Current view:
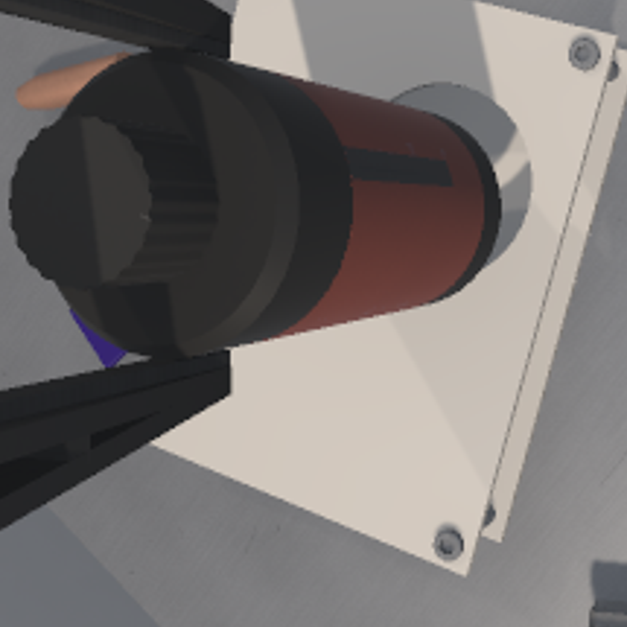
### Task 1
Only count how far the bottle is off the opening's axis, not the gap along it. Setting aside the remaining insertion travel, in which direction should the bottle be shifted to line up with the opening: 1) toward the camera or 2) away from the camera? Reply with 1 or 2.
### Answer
1
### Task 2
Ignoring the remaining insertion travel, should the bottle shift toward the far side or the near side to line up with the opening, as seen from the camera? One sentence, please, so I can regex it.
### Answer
It should shift toward the near side.
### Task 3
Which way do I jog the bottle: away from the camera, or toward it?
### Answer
toward
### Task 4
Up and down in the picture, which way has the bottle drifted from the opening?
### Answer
Down
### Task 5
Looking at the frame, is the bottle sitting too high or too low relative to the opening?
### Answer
Too low
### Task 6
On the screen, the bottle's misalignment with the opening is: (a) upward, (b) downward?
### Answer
(b) downward
